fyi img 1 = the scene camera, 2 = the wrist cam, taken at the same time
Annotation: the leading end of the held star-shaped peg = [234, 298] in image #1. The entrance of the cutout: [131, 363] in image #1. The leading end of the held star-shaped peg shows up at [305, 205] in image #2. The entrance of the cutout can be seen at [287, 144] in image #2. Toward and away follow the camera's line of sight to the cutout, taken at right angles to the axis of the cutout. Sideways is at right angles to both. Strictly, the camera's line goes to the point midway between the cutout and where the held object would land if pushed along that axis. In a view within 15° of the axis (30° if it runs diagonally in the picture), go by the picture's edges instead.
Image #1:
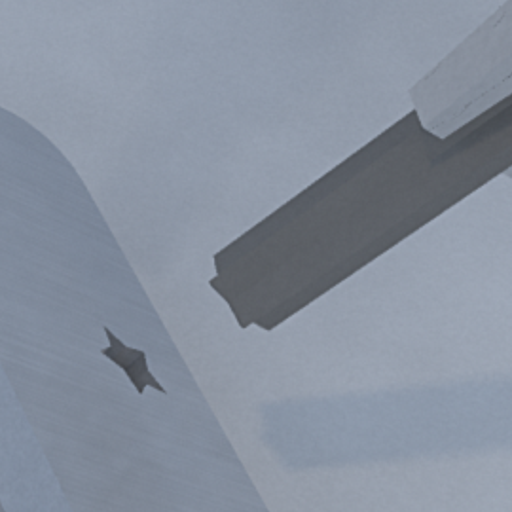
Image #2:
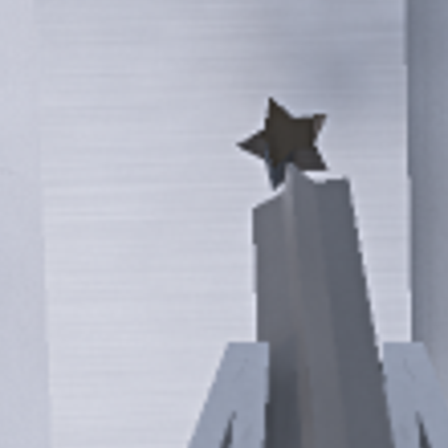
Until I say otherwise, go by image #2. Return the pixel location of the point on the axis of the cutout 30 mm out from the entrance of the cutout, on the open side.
[289, 247]
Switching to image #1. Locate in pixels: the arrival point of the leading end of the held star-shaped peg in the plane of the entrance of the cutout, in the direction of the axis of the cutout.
[145, 377]
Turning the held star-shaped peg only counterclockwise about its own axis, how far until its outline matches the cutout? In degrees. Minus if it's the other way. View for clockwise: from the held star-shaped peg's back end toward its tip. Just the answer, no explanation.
1.3
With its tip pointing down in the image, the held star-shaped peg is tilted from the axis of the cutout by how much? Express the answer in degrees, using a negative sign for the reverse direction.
-6.5
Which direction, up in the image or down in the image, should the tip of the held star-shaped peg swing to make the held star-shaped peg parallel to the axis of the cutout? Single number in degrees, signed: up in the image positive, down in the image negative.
-6.5
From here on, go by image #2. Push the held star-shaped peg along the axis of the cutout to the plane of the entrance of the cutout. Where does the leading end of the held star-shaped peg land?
[302, 157]
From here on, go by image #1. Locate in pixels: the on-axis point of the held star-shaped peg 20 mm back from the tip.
[377, 197]
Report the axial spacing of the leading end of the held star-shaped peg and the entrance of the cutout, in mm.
15
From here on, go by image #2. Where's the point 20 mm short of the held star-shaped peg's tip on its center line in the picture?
[316, 305]
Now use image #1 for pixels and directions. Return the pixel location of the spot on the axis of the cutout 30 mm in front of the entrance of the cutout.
[317, 195]
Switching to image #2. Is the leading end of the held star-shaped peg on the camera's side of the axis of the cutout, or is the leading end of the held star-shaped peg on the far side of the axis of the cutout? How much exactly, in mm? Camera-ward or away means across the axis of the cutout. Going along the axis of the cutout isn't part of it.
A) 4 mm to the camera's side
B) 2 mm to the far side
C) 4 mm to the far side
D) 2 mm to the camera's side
B
